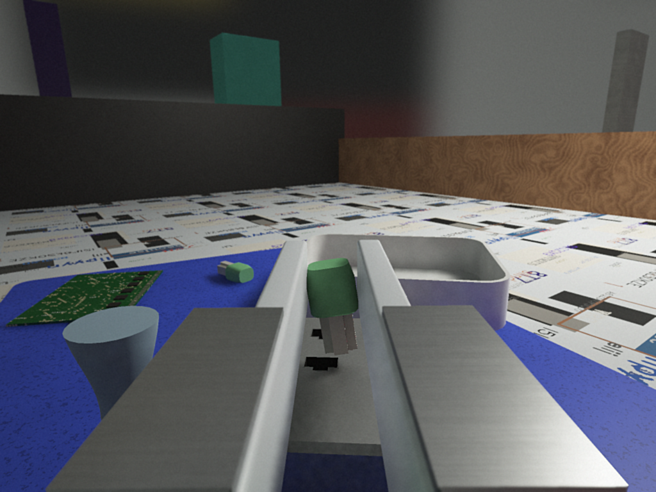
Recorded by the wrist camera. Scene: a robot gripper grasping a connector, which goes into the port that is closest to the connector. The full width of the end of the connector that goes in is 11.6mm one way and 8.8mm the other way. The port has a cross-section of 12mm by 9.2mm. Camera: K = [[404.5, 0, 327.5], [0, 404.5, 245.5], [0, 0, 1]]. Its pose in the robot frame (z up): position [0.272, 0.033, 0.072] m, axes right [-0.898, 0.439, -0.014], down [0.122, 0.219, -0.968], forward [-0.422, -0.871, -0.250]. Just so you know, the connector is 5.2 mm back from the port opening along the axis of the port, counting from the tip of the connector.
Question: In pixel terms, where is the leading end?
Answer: (341,347)
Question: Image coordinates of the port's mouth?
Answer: (321,362)
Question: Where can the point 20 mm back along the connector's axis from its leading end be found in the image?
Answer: (333,296)
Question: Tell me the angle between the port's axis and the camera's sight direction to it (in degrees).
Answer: 60
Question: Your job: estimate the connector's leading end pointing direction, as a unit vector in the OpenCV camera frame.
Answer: [0.15, 0.96, 0.24]
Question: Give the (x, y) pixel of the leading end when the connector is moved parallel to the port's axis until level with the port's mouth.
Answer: (341,360)
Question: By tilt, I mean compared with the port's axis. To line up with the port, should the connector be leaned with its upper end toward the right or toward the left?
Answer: Its upper end should be leaned toward the right.
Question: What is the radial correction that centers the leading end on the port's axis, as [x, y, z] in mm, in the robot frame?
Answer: [7.1, -2.2, 0.0]
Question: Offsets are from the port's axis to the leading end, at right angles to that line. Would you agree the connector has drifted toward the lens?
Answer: No
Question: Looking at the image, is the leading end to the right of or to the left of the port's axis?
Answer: Right
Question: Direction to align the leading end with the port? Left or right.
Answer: Left
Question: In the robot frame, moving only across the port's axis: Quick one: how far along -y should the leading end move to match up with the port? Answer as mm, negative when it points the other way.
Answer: 2.2
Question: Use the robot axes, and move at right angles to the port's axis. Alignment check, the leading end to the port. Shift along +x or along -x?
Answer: +x
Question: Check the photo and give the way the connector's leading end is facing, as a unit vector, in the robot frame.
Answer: [-0.12, 0.07, -0.99]
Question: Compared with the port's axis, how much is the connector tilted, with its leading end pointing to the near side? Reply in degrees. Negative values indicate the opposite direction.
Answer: 1
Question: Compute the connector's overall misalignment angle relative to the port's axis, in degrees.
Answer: 8
